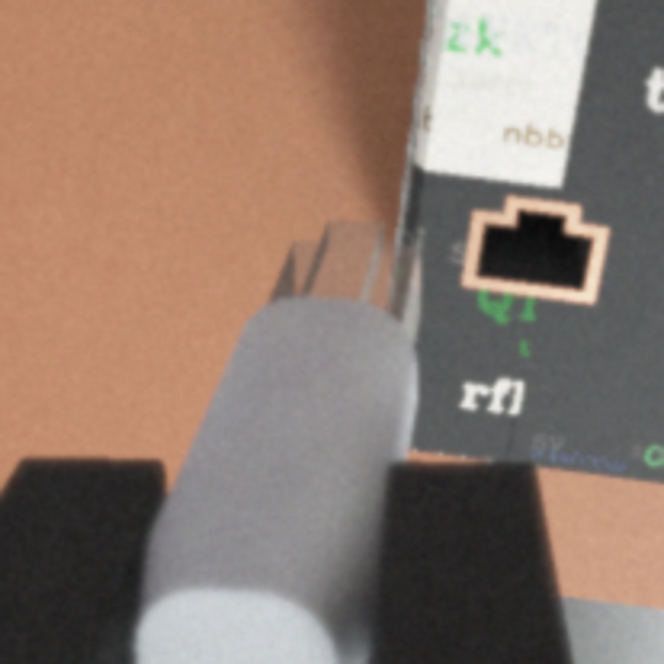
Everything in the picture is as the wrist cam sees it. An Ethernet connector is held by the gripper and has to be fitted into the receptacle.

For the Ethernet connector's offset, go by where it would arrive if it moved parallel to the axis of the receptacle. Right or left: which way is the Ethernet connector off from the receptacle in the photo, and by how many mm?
Left, 17.6 mm
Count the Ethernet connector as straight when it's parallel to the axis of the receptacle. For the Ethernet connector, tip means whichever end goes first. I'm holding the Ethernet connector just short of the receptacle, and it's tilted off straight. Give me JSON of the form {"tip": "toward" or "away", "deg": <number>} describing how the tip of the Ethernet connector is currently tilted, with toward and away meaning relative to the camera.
{"tip": "away", "deg": 5}
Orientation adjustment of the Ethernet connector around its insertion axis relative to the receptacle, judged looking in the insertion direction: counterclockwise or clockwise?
clockwise
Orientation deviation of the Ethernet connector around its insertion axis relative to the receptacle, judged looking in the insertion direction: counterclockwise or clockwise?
counterclockwise
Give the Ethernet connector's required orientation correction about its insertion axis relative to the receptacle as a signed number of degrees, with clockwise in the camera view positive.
8°
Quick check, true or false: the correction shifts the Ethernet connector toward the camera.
False
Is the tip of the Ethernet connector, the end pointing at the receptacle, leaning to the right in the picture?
Yes
